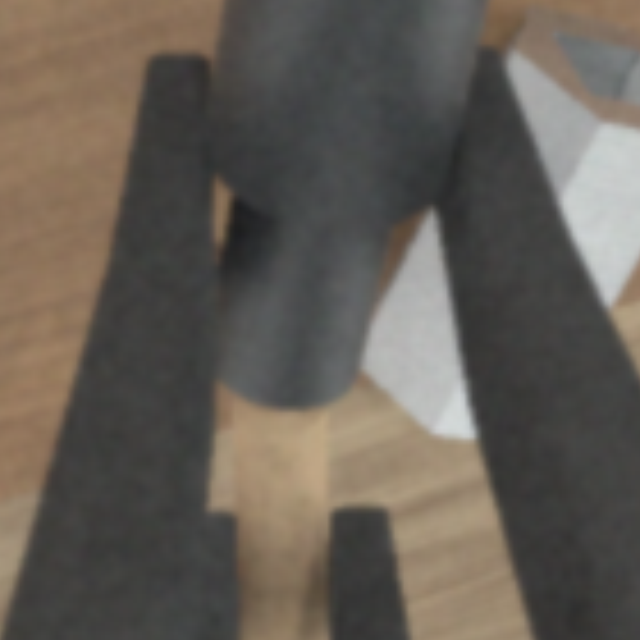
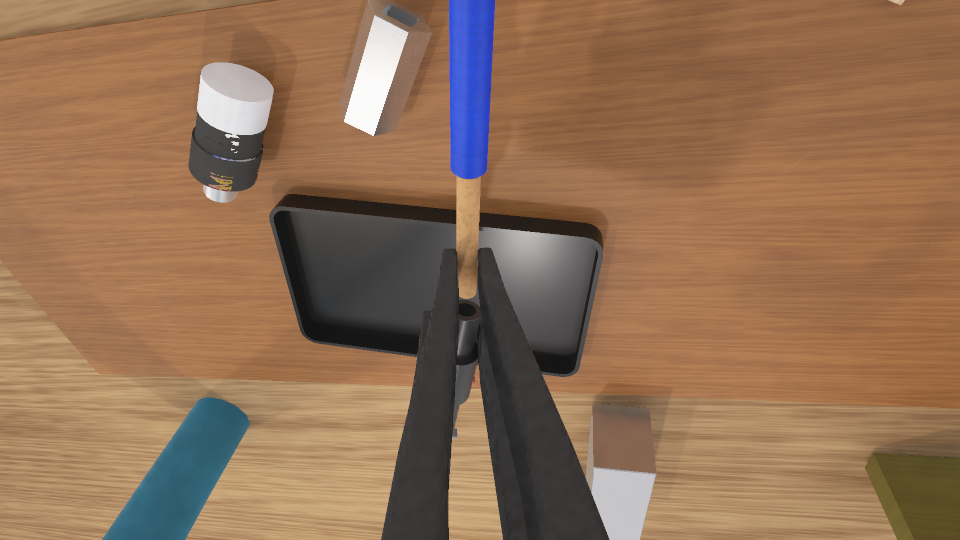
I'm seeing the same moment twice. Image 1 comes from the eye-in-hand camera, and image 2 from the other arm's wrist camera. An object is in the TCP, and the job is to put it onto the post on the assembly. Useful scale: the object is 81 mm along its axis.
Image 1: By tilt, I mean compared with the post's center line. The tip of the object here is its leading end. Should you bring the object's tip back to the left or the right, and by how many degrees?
The right, 9°
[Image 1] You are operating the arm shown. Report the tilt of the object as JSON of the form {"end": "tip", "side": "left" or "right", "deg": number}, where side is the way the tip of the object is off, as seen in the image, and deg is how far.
{"end": "tip", "side": "left", "deg": 9}
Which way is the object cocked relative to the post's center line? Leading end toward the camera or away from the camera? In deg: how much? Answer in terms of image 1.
away, 9°
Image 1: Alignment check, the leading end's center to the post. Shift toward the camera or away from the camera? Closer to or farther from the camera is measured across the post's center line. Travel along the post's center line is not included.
away
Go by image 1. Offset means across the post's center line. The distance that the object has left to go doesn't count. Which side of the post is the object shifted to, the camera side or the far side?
The camera side, 3.0 mm.
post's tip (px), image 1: (279, 395)
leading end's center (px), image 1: (282, 356)
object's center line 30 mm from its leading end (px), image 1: (345, 47)
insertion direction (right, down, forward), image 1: [0.00, 0.87, 0.49]
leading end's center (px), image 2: (466, 309)
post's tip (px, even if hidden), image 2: (466, 293)
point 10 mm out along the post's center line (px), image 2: (466, 310)
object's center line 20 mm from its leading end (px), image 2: (458, 347)
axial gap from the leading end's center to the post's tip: 6.0 mm
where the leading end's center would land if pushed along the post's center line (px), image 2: (466, 299)
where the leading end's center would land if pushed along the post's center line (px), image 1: (283, 418)
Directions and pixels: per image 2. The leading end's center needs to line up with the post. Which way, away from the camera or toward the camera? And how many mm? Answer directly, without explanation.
away, 3.0 mm
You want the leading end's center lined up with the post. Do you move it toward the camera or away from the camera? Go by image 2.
away
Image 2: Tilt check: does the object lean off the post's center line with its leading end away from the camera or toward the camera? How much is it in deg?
away, 9°
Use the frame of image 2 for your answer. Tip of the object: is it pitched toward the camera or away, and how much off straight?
Away, 9°
